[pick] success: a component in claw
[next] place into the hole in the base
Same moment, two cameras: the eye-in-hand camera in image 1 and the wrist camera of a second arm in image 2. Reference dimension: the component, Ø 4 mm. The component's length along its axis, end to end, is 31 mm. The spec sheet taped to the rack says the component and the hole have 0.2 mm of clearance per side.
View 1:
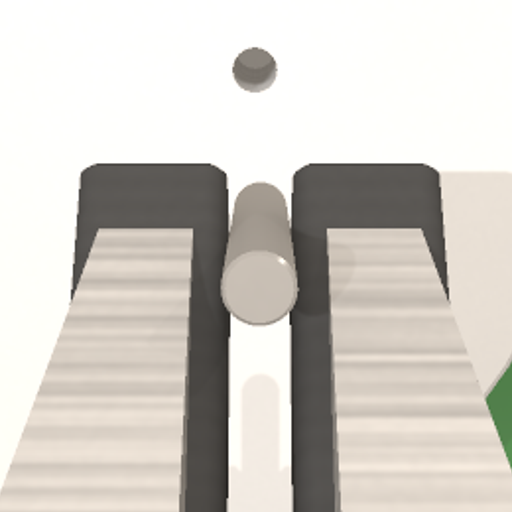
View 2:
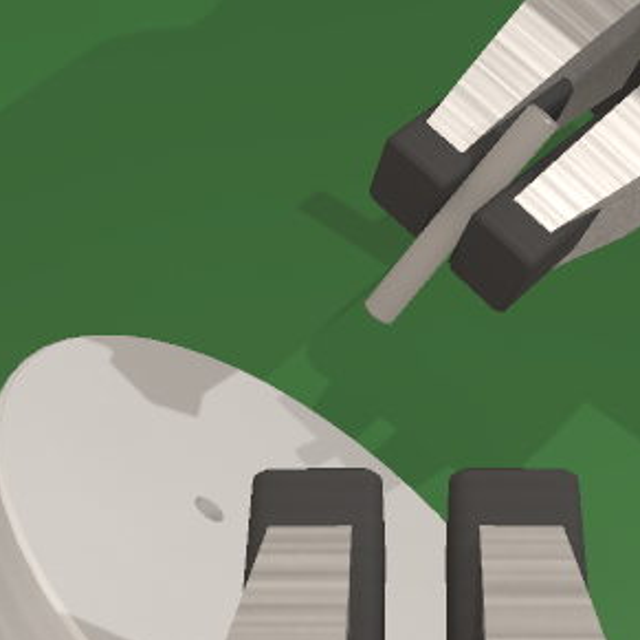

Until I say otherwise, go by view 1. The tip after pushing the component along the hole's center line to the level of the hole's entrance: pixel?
(260, 126)
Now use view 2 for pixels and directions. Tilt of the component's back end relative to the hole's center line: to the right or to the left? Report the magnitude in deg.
Left, 1 degree
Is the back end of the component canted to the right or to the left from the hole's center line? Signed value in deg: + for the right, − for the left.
-1
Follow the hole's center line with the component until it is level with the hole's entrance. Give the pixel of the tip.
(225, 497)
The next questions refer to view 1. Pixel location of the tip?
(260, 208)
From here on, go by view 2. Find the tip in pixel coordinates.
(377, 313)
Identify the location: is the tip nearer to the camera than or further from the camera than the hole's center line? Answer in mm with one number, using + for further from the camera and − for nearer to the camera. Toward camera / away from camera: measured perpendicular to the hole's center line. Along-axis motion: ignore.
6
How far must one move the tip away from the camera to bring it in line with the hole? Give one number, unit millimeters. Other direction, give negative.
-6
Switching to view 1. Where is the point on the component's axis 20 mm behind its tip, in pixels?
(259, 253)
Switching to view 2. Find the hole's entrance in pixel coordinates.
(209, 509)
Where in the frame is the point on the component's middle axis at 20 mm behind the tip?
(482, 187)
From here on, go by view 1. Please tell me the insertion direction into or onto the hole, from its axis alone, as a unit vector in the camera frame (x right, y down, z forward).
[0.00, -0.36, 0.93]
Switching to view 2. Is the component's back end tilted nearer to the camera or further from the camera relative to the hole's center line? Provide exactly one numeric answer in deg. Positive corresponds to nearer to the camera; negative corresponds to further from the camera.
7
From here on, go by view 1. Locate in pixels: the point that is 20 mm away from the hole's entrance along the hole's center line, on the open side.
(254, 107)
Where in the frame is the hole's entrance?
(254, 70)
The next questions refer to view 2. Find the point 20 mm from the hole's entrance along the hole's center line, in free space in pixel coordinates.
(304, 392)
